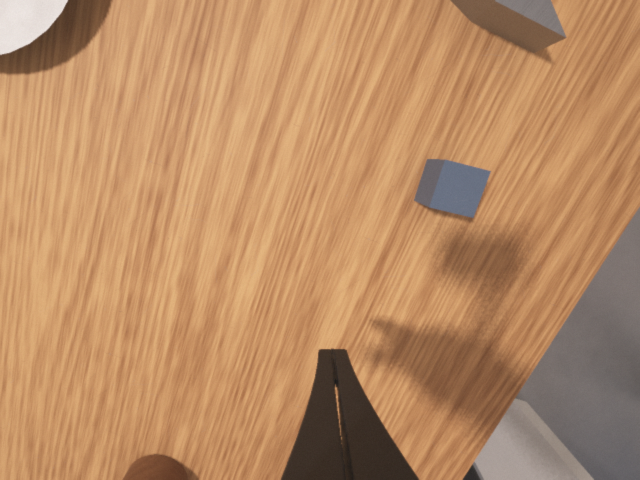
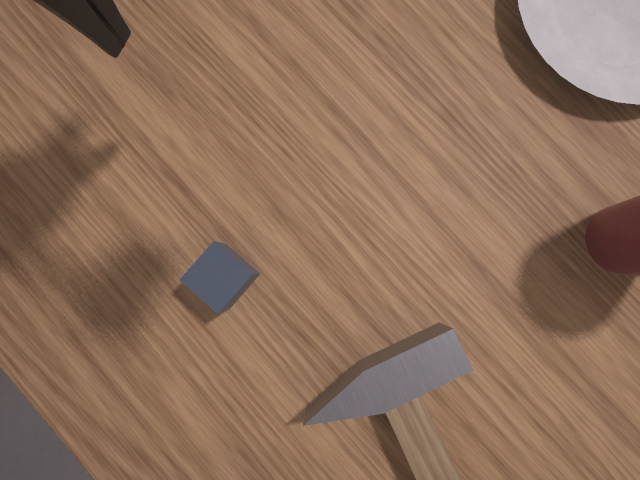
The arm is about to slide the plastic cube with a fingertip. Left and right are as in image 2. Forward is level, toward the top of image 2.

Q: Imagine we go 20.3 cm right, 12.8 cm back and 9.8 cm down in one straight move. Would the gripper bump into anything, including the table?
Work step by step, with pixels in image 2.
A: Path of the gripper's tip: [120, 44] to [471, 299]
Height above the table: 8.6 cm to -1.2 cm
After 22.8 cm, a finger hits the table at [439, 276].
Answer: Yes
